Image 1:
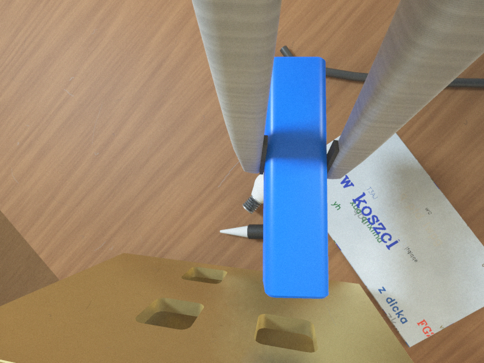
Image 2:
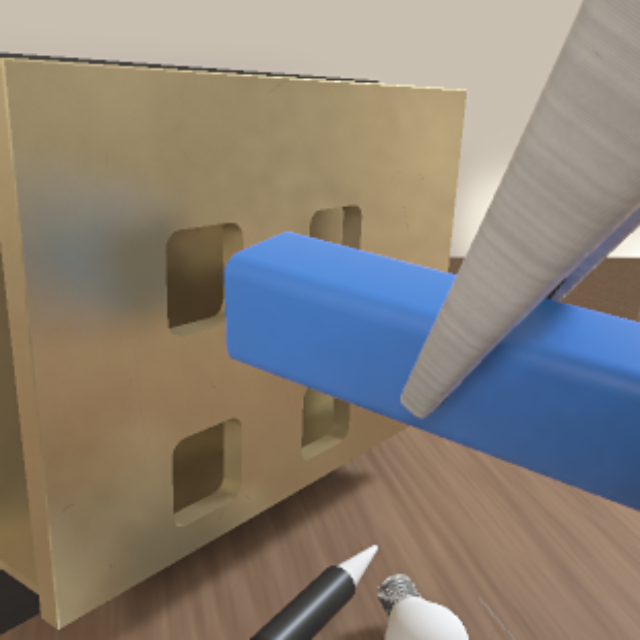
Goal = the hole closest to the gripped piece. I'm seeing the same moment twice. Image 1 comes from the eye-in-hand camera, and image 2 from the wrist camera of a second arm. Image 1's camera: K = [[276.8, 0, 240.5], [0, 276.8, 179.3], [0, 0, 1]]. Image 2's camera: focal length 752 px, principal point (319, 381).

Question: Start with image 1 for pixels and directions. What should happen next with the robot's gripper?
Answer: Swing the gripped piece's rear end 5° right and 4° closer to the camera, pivoting on its tip. Twist it 8° clockwise, as seen from its rear end. Shift the gripped piece 2.0 mm left. Then push it straight in.
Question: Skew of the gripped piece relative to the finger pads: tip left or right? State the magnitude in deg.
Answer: right, 4°
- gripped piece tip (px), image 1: (293, 289)
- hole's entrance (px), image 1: (285, 330)
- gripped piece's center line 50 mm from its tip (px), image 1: (292, 182)
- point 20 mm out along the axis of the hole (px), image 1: (288, 288)
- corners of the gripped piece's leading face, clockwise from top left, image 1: (264, 281), (313, 282), (327, 298), (268, 297)
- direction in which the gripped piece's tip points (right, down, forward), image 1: [-0.01, 1.00, -0.09]
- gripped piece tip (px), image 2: (258, 294)
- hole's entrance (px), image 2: (206, 278)
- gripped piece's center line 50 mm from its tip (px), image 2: (443, 352)
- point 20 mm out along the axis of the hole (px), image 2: (264, 292)
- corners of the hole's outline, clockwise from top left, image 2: (165, 231), (243, 220), (242, 319), (168, 340)
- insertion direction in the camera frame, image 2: [-0.79, -0.25, 0.56]
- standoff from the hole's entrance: 19.9 mm
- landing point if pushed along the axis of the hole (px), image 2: (201, 280)
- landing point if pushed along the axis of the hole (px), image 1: (289, 331)
